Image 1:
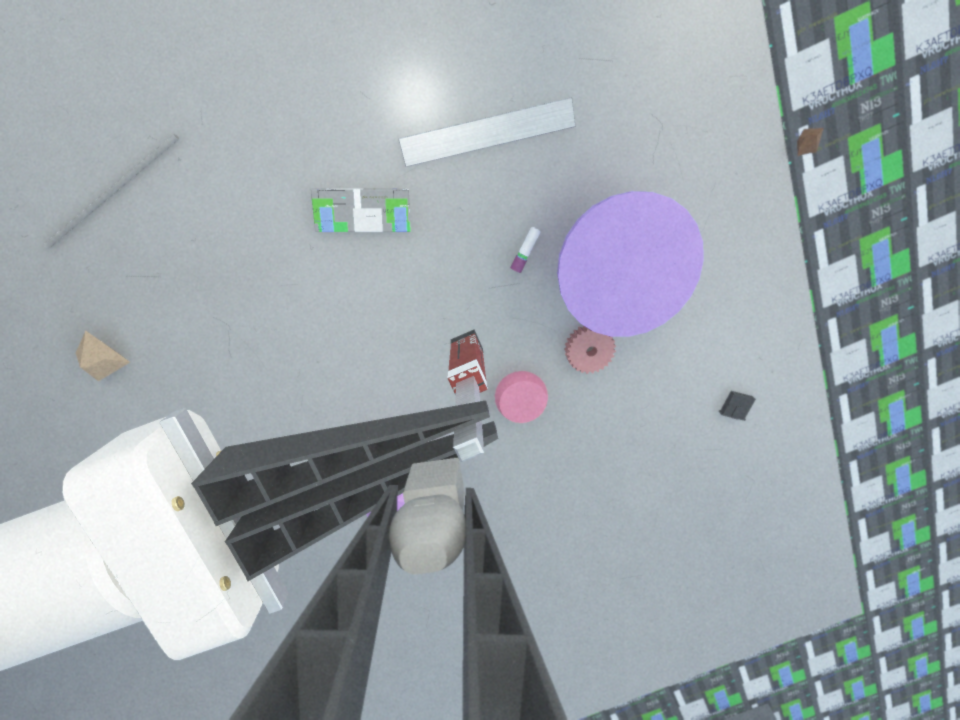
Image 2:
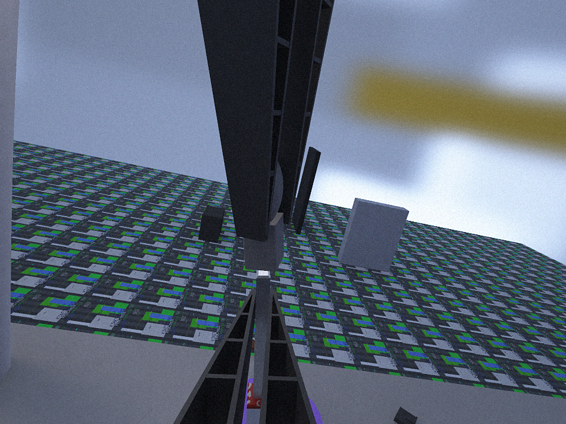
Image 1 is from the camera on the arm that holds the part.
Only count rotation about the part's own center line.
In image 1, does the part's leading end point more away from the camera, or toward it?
away

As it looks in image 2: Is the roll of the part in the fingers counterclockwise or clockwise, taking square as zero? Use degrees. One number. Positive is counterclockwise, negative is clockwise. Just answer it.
12

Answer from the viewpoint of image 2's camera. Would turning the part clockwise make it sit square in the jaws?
yes

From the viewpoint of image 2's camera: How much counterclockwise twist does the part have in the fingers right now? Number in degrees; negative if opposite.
12
